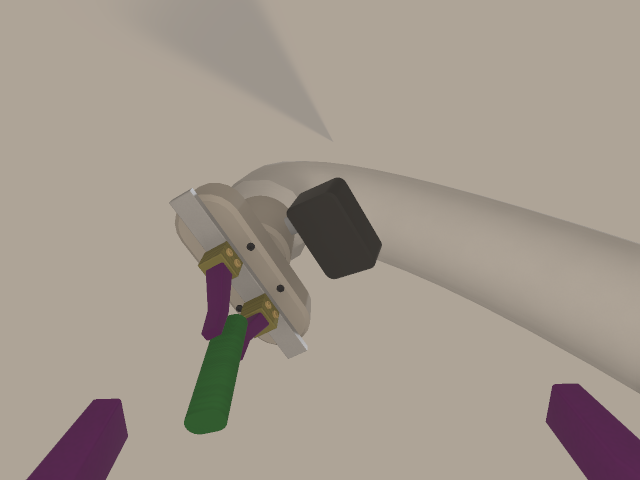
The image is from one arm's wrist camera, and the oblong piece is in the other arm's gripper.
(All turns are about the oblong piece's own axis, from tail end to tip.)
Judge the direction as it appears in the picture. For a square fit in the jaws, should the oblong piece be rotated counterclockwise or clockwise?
Counterclockwise

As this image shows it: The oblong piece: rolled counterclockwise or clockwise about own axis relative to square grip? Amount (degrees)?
Clockwise, 16°

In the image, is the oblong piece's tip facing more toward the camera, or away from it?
Toward

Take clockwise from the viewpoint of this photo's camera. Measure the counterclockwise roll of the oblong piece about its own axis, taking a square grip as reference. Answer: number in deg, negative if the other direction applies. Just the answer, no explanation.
-16

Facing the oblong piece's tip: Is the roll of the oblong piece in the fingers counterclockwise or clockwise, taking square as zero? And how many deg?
Clockwise, 16°
